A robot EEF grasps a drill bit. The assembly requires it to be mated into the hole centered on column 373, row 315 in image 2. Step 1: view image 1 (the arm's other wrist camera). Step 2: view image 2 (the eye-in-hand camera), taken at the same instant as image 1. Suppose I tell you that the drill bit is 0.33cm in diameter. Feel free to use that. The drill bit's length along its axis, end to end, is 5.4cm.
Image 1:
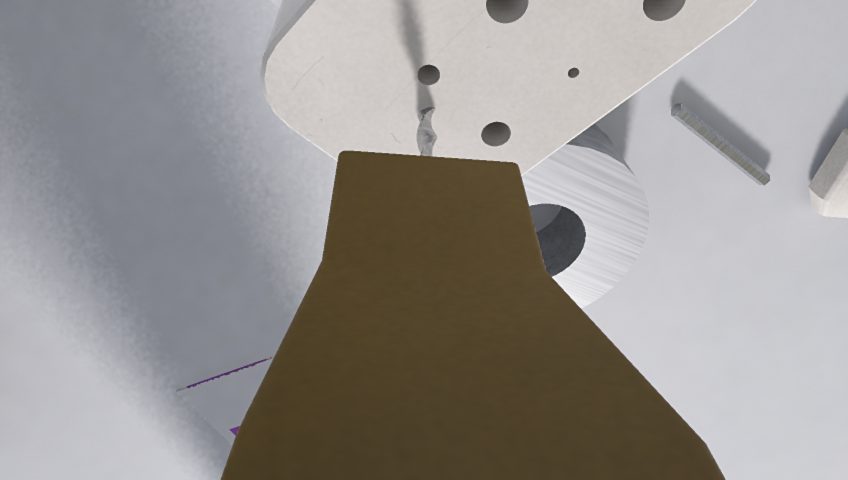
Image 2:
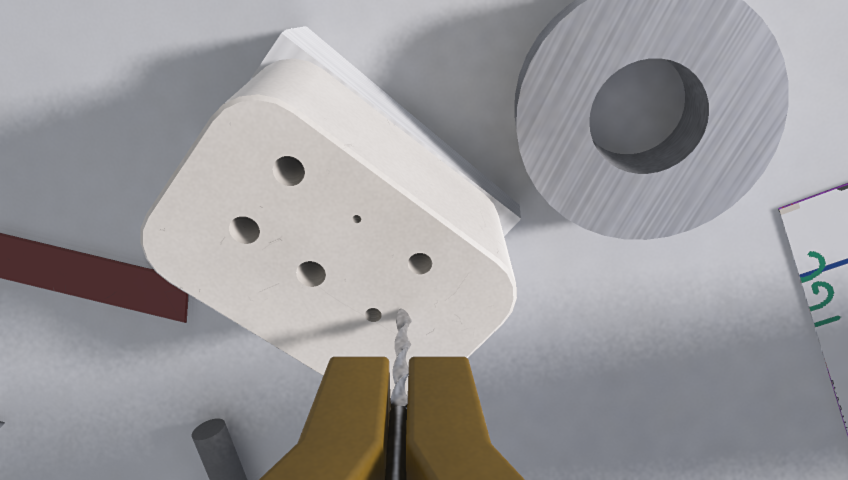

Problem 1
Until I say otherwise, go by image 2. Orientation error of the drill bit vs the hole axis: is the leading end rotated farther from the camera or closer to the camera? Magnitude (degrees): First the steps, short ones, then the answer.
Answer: If it were straight, the drill bit would be seen about 33° from end-on
It's seen about 33° from end-on
Its rear end leans 33 - 33 = 0°
So: 0°

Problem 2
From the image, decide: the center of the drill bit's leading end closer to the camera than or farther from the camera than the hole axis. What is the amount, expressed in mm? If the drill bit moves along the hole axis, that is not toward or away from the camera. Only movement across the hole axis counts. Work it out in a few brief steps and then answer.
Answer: Image 2: leading end at (404, 314), hole at (373, 315)
Image 1: leading end at (426, 112), hole at (428, 75)
Let g be the gap along the axis, d the offset away from image 2's camera, and s the offset to the right in image 2
s ≈ 6.5 mm
In image 2 it looks -1.0 mm out along the axis: 0.55 g + 0.83 d - 0.04 s = -1.0
In image 1 it looks -0.6 mm across the axis (right is positive): -0.97 d - 0.24 s = -0.6
Solving: g = 0.1 mm, d = -1.0 mm
So: closer, 1.0 mm

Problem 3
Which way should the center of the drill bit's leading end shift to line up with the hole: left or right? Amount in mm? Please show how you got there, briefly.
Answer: Leading end at (404, 314), hole at (373, 315)
Gap along the axis ≈ 0.2 mm
Pushed straight in, it lands at (404, 313)
Its miss has a component of 31.0 px right
Scale that way ≈ 4.74 px/mm
Offset = 31.0 / 4.74 = 6.5 mm
So: left, 6.5 mm
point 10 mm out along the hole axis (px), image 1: (430, 110)
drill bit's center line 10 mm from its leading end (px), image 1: (427, 149)
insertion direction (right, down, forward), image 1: [-0.01, -0.70, 0.71]
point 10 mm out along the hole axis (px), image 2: (369, 343)
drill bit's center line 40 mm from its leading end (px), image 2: (397, 457)
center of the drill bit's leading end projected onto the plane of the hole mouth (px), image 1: (426, 111)

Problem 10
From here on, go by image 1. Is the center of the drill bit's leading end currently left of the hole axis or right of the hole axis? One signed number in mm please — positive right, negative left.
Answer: -0.6

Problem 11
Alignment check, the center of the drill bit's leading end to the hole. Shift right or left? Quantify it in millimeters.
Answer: right, 0.6 mm
